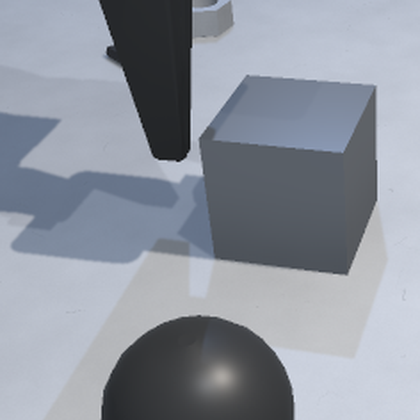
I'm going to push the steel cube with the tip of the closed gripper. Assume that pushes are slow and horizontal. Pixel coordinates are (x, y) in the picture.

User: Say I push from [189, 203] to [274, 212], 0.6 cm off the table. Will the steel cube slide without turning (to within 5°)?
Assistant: Yes.
